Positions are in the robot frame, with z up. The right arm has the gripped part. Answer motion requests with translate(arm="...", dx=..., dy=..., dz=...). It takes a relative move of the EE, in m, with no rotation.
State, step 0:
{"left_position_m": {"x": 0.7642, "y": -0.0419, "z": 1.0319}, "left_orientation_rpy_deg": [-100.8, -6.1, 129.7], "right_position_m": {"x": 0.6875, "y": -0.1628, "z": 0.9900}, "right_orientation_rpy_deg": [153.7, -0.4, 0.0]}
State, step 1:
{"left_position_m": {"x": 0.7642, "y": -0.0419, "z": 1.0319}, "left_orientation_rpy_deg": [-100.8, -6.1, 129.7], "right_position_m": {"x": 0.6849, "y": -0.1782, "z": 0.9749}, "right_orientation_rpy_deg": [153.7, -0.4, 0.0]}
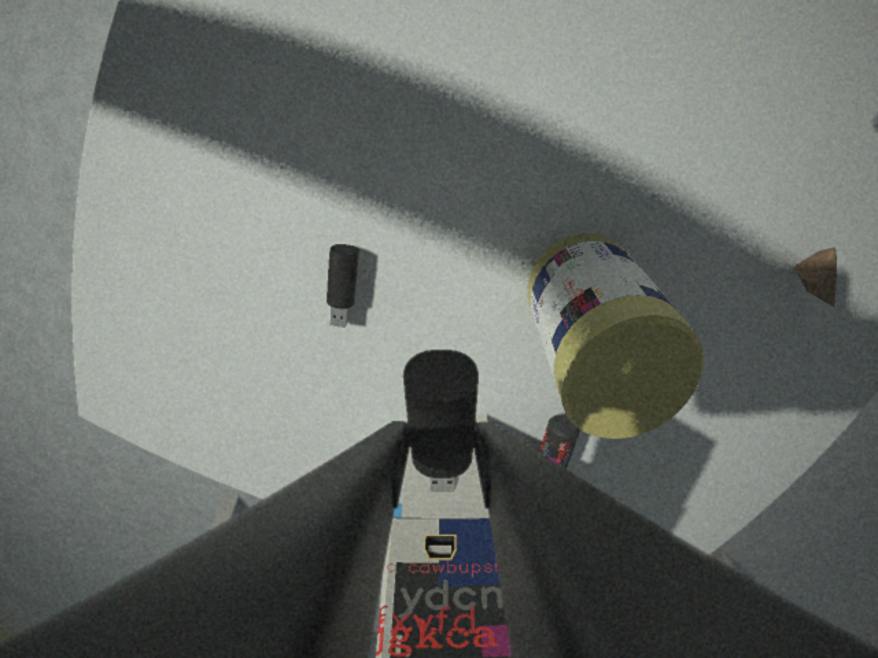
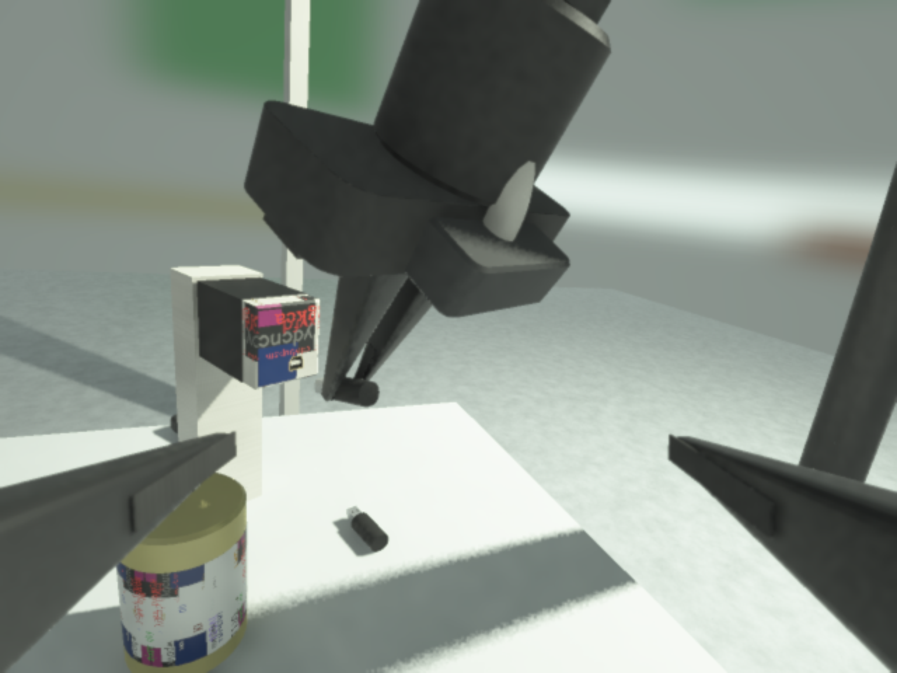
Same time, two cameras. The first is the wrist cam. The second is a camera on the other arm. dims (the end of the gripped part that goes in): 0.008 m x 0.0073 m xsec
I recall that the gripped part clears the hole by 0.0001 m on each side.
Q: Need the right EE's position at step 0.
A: {"x": 0.6875, "y": -0.1628, "z": 0.9900}
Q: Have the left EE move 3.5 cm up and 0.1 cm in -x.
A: translate(arm="left", dx=-0.0010, dy=0.0000, dz=0.0350)
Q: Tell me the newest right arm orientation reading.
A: [153.7, -0.4, 0.0]
